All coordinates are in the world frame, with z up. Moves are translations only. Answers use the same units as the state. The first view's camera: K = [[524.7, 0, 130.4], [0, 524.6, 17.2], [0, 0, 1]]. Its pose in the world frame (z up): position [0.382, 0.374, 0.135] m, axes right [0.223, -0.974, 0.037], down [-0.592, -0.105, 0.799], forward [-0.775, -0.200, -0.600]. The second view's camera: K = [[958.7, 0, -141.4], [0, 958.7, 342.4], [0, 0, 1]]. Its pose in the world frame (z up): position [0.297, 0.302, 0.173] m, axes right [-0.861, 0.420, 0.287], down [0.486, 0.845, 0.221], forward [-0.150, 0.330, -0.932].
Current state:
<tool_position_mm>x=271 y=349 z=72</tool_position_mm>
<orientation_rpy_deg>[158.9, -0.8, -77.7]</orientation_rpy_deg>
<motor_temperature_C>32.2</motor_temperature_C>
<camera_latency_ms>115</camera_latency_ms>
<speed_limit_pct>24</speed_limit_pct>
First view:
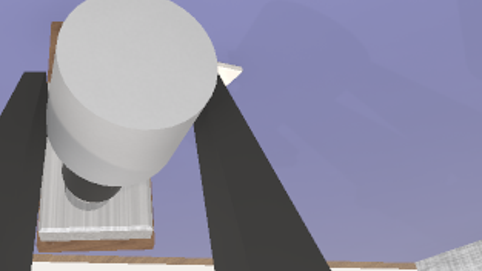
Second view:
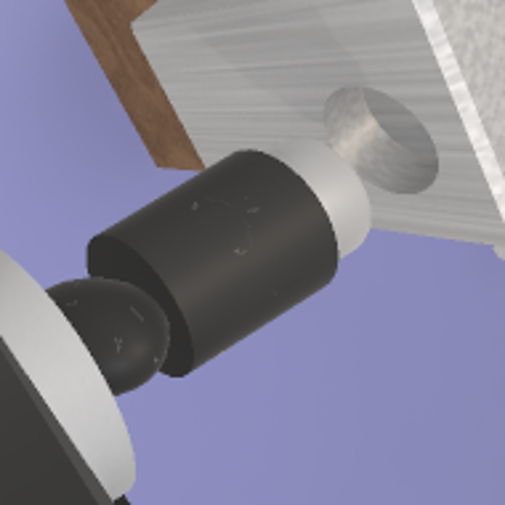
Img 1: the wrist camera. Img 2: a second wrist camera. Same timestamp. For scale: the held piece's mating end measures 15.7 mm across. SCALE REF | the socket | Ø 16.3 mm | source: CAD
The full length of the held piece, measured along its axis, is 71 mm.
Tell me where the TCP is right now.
x=271 y=349 z=72
